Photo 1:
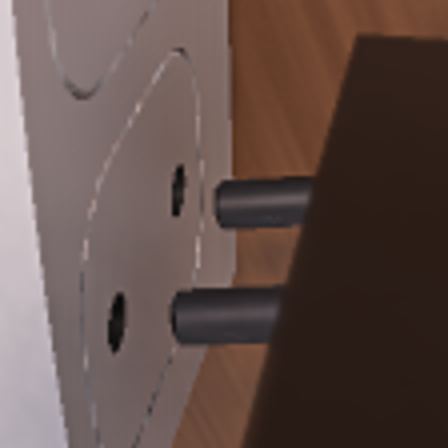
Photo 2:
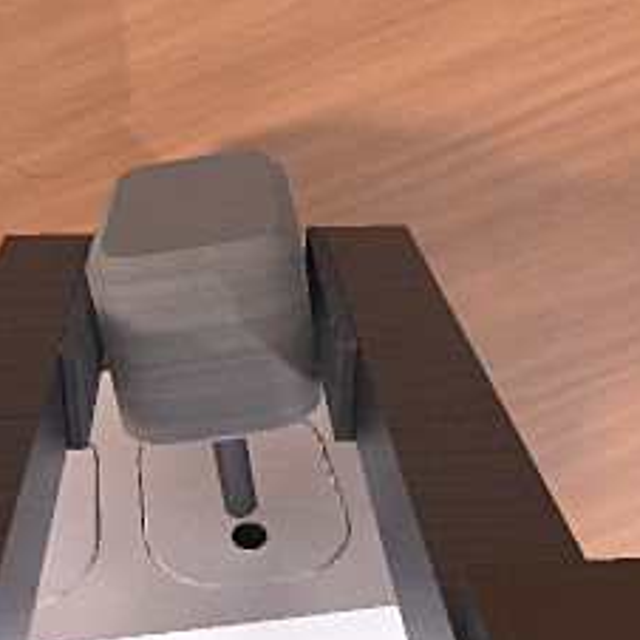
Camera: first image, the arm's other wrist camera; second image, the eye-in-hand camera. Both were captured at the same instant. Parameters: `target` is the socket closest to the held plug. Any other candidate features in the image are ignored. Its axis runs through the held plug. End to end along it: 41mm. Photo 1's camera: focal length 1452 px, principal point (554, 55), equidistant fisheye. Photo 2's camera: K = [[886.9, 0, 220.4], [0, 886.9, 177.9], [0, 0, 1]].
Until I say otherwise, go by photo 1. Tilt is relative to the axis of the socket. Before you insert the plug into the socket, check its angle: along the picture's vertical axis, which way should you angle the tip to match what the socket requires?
Up
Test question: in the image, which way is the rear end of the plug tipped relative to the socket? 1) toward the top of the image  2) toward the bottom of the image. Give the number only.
1
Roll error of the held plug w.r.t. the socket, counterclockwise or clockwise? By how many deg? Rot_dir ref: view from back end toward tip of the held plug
Clockwise, 6°
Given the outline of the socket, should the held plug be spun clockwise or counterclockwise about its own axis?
Counterclockwise
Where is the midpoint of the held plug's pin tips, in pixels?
(198, 258)
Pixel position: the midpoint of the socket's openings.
(149, 252)
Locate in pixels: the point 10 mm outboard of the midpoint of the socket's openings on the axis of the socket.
(267, 266)
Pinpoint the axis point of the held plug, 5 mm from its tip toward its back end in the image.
(257, 255)
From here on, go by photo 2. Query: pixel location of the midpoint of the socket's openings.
(238, 484)
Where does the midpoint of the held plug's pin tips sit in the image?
(238, 461)
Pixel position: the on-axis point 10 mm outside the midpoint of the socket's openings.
(238, 428)
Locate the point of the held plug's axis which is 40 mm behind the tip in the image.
(191, 202)
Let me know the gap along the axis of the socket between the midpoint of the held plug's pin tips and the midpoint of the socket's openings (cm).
0.42 cm
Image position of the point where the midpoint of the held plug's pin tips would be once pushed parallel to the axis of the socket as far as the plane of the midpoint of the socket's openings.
(238, 484)
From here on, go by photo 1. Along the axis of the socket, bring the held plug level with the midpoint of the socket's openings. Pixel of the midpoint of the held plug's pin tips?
(149, 252)
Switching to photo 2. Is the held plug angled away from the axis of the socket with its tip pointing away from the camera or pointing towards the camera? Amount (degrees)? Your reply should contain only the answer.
Towards, 3°
